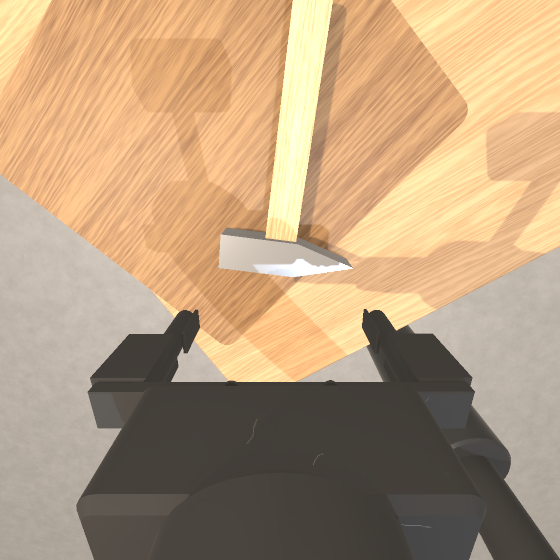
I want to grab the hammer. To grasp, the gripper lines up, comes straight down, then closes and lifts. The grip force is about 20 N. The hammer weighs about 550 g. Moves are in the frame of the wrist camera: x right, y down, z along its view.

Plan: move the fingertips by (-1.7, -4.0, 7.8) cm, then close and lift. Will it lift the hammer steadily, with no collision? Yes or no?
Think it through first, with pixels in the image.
Open fingertips: (203, 258) and (315, 258)
Their height above the table: 1.8 cm
Way in: a finger hits the hammer at (317, 255).
Answer: No

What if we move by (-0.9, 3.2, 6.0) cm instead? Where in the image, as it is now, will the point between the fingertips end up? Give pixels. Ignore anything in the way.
(268, 350)

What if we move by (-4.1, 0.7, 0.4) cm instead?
(210, 328)
